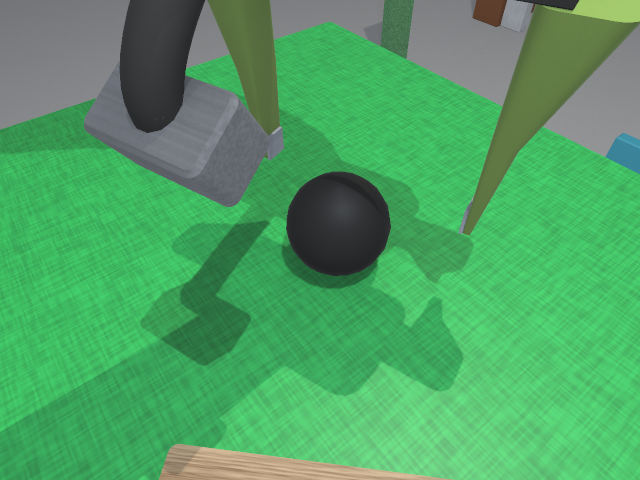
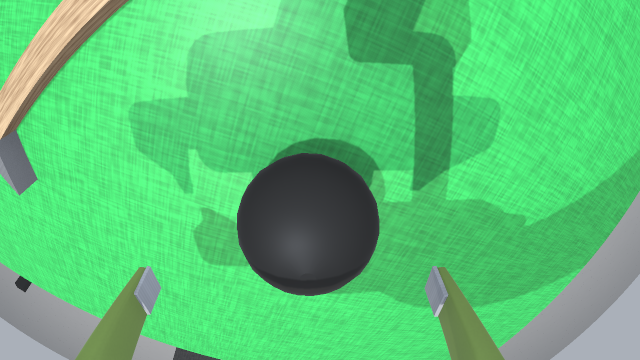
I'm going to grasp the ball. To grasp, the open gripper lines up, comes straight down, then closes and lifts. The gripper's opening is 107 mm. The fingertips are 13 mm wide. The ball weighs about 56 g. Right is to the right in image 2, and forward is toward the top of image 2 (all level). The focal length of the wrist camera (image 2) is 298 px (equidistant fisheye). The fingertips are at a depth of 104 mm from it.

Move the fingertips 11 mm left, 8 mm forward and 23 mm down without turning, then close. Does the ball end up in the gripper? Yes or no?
Yes

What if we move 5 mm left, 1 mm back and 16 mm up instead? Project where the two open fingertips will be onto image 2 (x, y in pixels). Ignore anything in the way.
[132, 307] and [425, 313]
